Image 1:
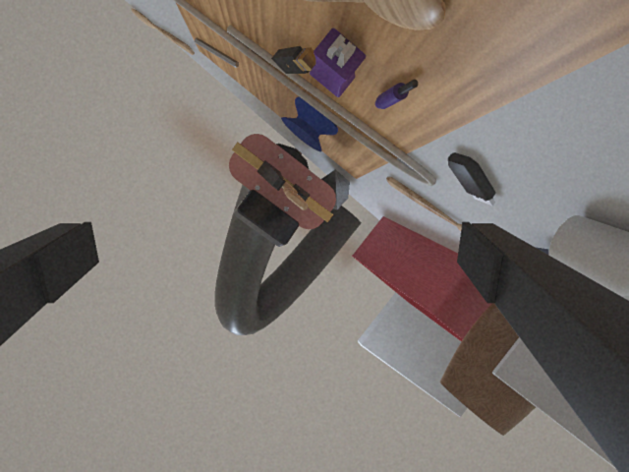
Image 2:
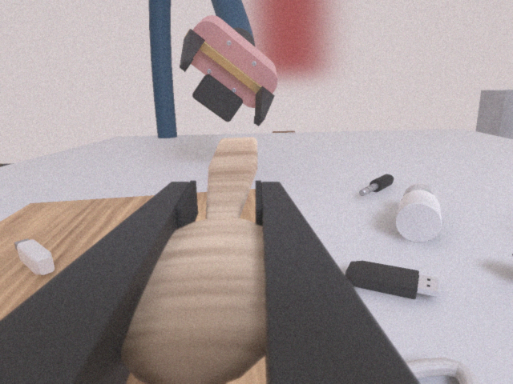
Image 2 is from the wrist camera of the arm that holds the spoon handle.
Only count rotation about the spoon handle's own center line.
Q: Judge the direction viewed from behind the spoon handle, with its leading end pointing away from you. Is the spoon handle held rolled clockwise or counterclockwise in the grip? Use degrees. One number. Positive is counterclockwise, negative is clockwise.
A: 3
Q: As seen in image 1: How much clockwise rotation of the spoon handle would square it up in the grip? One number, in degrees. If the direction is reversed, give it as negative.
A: -3
